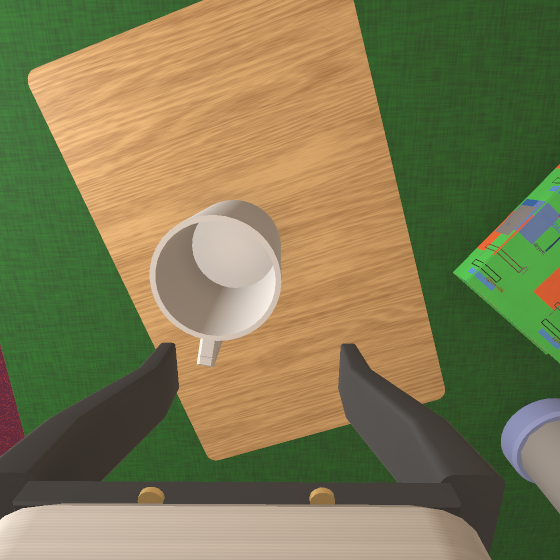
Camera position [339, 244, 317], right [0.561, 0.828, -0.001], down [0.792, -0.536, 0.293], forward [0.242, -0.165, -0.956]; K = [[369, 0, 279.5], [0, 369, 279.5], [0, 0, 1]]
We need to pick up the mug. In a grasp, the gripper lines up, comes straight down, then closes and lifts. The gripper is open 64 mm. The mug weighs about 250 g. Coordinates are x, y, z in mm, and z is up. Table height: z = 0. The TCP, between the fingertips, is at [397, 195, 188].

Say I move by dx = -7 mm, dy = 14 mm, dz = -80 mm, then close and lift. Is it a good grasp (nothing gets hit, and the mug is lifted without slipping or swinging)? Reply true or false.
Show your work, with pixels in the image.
Open fingertips: [224, 276] and [332, 277]
Their height above the table: 107 mm
Way in: clear.
Between the pads: nothing. They close 6 mm short of it.
Answer: false
